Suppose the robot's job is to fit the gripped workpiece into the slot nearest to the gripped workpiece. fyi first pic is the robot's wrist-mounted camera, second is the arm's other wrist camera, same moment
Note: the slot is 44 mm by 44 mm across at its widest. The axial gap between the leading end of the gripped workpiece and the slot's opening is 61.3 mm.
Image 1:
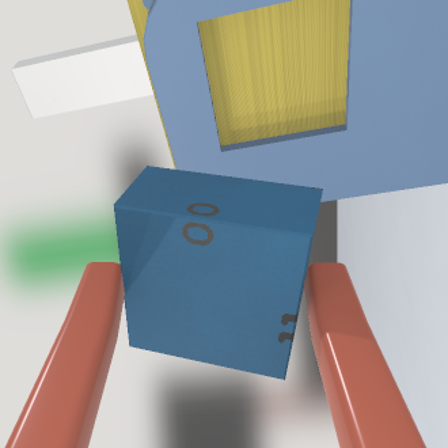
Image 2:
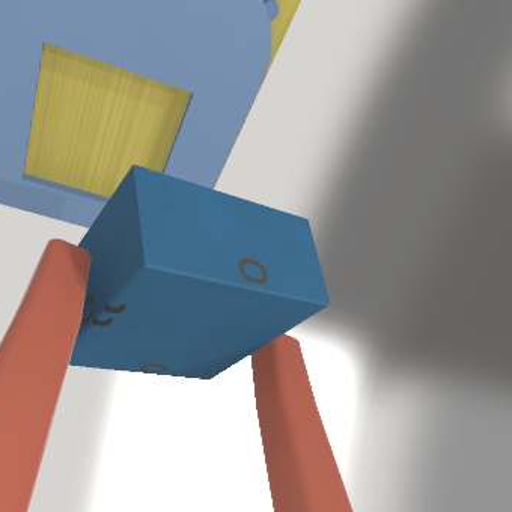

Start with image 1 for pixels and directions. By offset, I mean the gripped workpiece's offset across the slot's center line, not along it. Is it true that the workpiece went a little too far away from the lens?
Yes
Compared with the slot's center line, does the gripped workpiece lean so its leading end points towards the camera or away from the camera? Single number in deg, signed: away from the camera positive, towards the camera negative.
14
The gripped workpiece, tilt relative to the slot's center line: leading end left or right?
right
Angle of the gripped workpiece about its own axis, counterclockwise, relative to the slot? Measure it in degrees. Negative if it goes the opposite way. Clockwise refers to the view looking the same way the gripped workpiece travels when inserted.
-11
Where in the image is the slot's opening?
[278, 80]
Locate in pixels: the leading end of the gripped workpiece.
[227, 251]
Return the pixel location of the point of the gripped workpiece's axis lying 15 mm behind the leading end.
[213, 284]
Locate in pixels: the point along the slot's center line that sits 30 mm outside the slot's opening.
[286, 134]
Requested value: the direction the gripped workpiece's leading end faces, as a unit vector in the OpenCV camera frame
[0.29, -0.64, 0.71]
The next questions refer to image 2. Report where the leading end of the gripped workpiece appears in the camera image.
[173, 251]
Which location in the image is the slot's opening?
[102, 139]
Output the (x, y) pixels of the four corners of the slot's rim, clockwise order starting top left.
[43, 41], [193, 93], [148, 215], [21, 179]
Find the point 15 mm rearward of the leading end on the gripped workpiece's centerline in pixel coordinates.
[181, 308]
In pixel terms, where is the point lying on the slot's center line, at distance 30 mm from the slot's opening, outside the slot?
[93, 193]
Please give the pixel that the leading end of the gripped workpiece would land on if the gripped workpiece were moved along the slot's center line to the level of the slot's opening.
[172, 124]
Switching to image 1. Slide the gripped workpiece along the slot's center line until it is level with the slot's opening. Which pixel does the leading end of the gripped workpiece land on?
[224, 124]
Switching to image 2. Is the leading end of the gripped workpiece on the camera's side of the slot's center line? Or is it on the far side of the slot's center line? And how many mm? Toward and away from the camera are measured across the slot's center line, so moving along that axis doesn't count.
camera's side, 7.2 mm
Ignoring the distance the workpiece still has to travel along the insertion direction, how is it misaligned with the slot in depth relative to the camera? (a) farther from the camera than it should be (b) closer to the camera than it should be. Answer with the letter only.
b
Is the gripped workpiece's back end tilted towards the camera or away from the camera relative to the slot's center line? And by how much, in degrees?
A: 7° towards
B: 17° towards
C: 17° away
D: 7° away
C
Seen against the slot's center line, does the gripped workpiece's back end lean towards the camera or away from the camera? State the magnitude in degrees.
away, 17°
